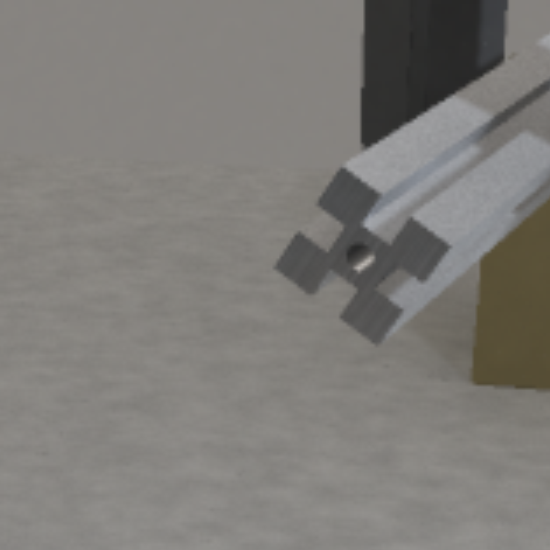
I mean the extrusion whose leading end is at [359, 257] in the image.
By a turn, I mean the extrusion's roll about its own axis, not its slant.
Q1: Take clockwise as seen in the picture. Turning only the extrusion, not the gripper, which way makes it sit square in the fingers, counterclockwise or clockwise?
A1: counterclockwise
